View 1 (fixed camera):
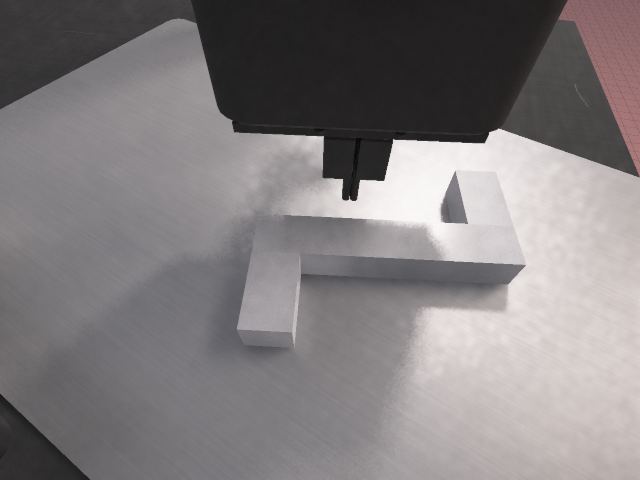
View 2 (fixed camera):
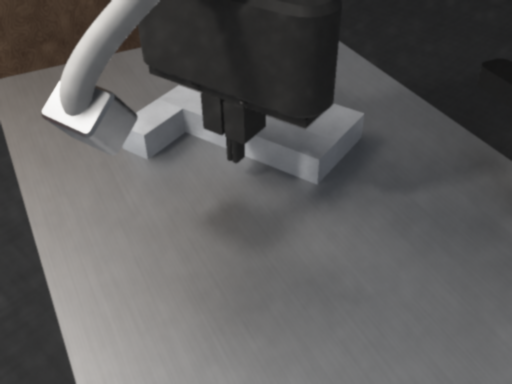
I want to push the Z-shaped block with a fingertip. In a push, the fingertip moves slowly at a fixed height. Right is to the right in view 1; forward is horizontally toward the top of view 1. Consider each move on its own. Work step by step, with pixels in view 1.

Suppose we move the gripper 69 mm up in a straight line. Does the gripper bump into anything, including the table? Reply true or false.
Path of the gripper's tip: (349, 195) to (363, 79)
Height above the table: 14 mm to 84 mm
Nothing is in the way.
Answer: false

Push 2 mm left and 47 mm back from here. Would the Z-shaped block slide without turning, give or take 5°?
Center of mass: (383, 249)
Path: (349, 195) to (349, 266)
Looking along the push, its line passes 18 mm right of the center of mass.
Pushing on the right turns it counterclockwise.
Answer: No.

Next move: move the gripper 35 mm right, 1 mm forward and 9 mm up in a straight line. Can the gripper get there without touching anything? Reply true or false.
Path of the gripper's tip: (349, 195) to (413, 183)
Height above the table: 14 mm to 23 mm
Nothing is in the way.
Answer: true
